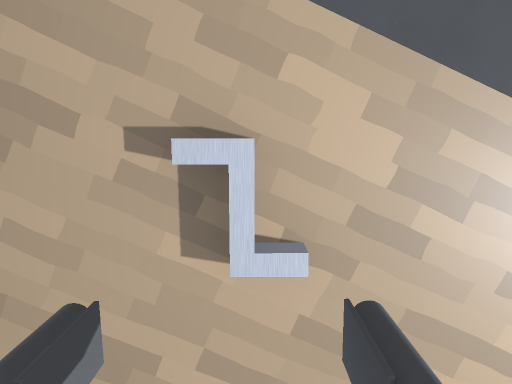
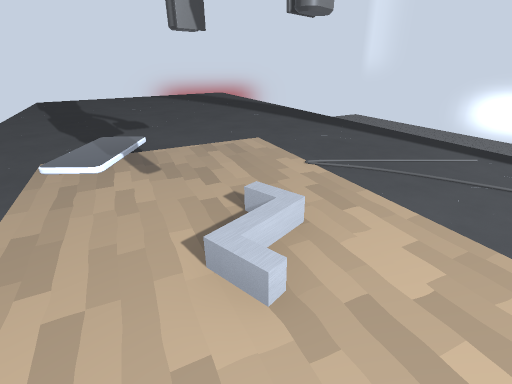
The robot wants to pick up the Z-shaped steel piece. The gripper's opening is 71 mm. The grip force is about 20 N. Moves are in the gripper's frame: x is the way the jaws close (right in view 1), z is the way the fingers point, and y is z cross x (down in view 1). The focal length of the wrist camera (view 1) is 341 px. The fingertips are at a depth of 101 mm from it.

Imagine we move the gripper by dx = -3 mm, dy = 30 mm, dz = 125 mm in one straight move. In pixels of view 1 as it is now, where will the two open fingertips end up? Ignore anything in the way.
(182, 269) and (288, 268)

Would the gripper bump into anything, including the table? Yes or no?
Yes

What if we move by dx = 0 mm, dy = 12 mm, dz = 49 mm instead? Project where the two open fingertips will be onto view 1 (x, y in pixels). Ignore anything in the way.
(153, 296) and (313, 294)

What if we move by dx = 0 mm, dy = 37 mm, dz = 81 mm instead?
(172, 311) and (302, 310)

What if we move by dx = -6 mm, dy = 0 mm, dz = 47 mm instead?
(137, 271) and (301, 269)

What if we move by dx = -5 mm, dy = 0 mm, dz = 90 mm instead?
(164, 242) and (292, 241)

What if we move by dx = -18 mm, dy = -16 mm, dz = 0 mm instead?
(36, 280) and (282, 278)

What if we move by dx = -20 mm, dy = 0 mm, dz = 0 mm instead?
(35, 331) and (276, 328)

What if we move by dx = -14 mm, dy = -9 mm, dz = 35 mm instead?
(104, 260) and (285, 258)
